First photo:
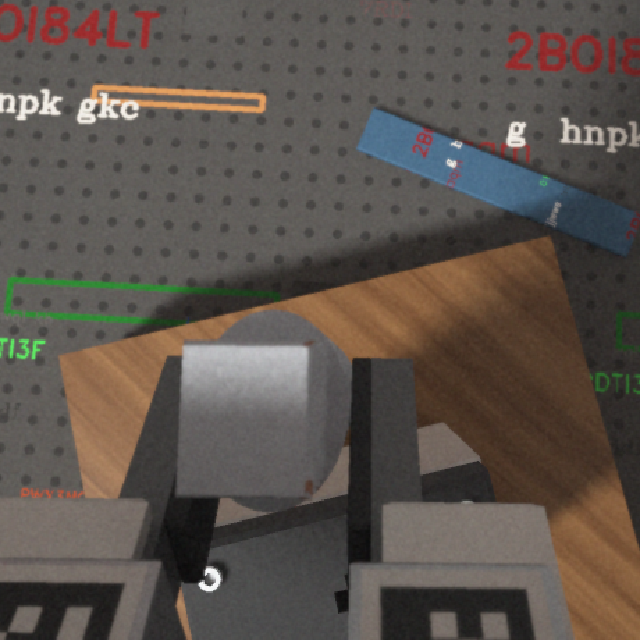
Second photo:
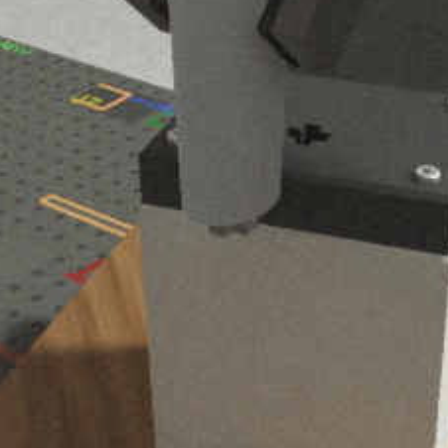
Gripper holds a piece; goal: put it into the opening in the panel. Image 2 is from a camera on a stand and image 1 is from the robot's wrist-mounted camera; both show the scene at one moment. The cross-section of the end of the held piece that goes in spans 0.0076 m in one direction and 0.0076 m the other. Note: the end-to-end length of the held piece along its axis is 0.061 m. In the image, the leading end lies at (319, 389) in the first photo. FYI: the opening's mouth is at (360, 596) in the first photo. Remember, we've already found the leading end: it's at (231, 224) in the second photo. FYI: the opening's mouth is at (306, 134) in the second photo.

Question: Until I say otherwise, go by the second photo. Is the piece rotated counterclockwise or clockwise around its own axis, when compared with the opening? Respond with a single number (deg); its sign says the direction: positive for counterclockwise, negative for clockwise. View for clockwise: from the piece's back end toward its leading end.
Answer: -14
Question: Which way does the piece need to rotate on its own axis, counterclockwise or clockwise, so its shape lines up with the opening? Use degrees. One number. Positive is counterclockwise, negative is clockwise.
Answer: 14
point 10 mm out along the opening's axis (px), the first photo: (360, 620)
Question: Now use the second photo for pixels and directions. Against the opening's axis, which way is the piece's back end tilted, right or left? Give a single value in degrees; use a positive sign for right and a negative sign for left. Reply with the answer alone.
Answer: 1
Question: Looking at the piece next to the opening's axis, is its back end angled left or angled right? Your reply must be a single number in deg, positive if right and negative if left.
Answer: 1
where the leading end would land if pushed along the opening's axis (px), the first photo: (319, 389)
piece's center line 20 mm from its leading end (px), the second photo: (230, 106)
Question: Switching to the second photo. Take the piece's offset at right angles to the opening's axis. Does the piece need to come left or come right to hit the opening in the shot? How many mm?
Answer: Right, 12.4 mm
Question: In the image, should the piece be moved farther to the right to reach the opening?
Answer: Yes
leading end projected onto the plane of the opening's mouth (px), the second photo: (231, 231)
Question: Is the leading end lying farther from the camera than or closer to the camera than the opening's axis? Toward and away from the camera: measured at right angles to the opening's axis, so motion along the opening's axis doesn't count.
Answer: closer
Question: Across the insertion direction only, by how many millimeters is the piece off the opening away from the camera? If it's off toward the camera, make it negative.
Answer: -32.4 mm
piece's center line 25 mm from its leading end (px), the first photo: (300, 397)
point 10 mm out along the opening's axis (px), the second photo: (307, 82)
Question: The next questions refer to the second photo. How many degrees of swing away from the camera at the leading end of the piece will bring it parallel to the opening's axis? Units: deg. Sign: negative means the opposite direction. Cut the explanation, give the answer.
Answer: -2
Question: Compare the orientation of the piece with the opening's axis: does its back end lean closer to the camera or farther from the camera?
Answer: closer
